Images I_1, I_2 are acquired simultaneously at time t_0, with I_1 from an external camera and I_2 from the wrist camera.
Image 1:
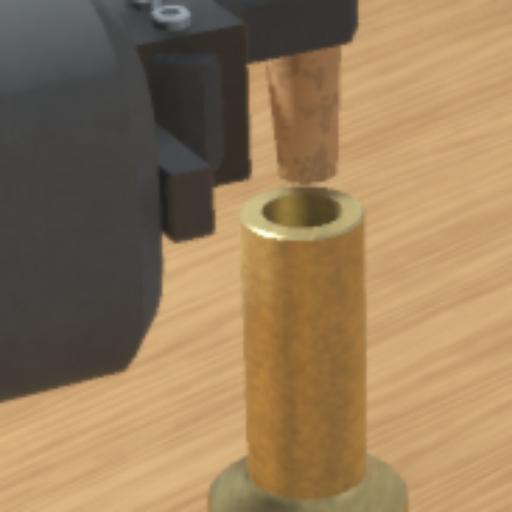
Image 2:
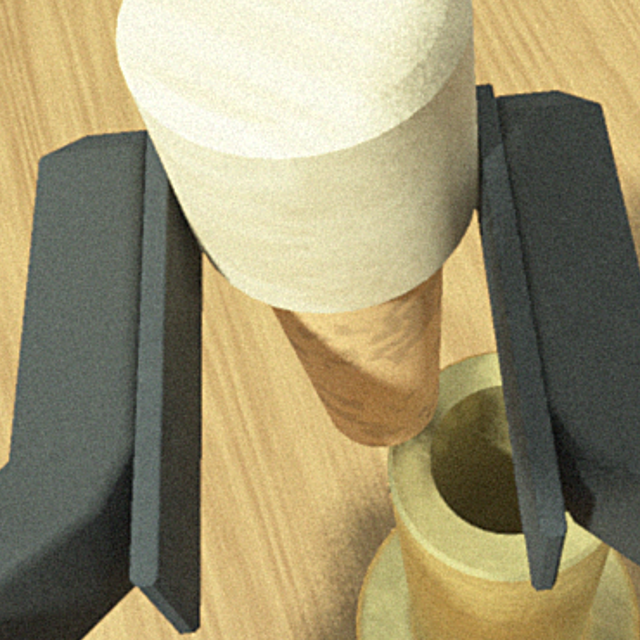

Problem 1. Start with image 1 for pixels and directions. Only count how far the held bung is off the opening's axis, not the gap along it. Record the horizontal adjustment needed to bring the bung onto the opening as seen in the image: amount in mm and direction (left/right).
1.0 mm left

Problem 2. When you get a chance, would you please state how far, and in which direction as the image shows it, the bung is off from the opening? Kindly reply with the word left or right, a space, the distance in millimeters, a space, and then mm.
right 1.0 mm

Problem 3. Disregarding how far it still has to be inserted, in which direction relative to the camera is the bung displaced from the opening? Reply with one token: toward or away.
away
